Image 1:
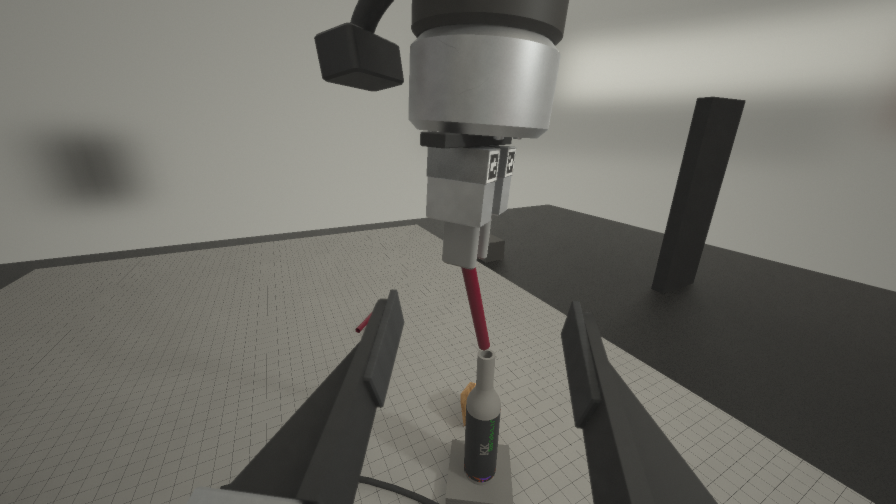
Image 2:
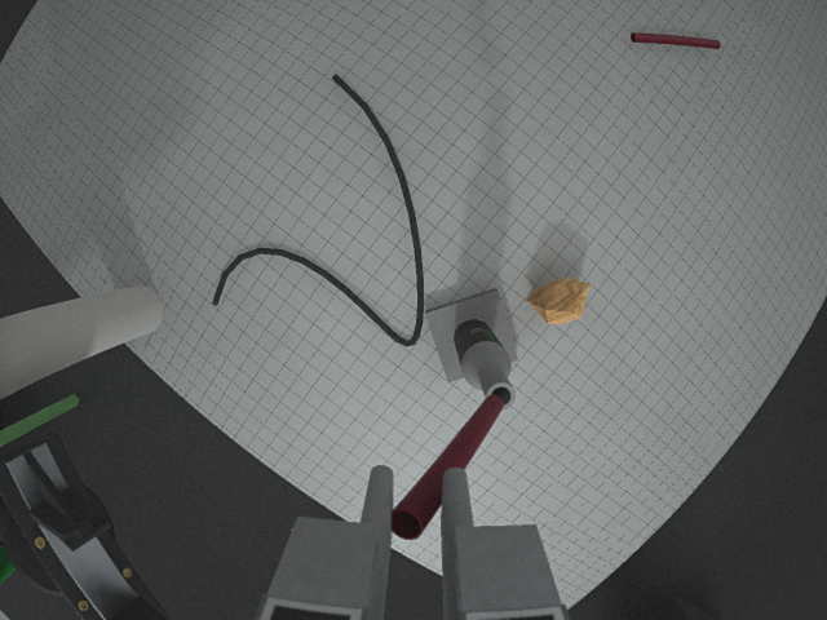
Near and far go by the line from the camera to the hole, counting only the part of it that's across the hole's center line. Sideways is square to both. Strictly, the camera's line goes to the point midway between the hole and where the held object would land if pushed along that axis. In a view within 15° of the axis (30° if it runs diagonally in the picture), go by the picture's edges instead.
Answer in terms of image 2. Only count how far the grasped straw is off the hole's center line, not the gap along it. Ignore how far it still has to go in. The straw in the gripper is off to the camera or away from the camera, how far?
To the camera, 3 mm.
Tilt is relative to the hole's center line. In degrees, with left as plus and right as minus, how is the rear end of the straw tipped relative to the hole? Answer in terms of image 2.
+17°
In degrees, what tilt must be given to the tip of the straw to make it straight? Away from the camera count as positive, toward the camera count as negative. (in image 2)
-12°
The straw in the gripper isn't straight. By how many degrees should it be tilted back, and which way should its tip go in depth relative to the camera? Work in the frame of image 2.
12°, tip toward the camera
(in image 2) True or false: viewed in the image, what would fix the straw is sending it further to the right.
True
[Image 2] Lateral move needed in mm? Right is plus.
5 mm
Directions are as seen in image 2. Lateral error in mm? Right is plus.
-5 mm
